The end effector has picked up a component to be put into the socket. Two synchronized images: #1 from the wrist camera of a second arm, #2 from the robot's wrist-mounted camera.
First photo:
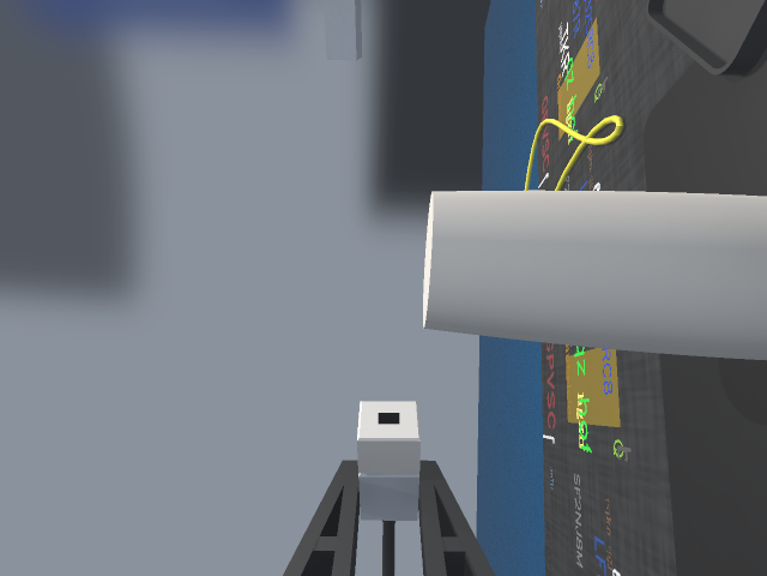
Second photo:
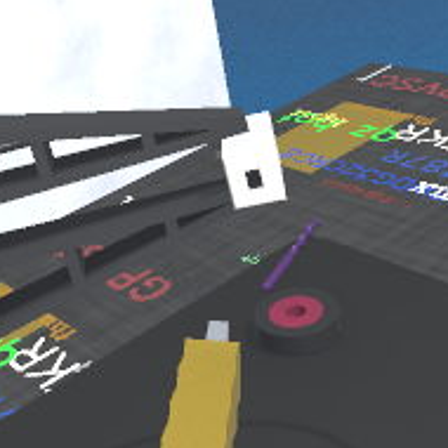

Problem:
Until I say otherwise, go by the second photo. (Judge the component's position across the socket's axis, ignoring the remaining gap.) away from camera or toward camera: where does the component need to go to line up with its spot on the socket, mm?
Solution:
away from camera, 4.1 mm
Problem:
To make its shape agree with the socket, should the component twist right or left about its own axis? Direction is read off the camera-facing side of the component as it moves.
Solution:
Left
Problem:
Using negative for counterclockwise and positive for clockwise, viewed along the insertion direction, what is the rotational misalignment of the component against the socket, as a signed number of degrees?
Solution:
+12°
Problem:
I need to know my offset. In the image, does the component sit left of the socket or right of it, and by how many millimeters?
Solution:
Left of it, 6.7 mm
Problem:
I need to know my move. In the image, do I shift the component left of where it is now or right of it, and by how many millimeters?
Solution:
Right of it, 6.7 mm
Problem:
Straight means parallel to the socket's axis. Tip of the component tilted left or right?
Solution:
Right
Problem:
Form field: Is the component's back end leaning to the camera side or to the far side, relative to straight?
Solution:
The back end leans 2° to the far side.
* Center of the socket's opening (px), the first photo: (388, 418)
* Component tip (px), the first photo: (344, 58)
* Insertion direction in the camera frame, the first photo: [0.01, 0.89, 0.46]
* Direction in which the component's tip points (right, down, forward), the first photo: [0.00, 0.83, 0.55]
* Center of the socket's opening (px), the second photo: (254, 179)
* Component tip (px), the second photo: (219, 332)
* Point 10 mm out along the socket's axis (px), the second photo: (255, 199)
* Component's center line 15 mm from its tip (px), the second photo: (206, 402)
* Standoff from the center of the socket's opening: 63.3 mm
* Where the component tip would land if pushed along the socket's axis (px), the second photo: (220, 161)
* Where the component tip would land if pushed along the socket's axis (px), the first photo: (360, 441)
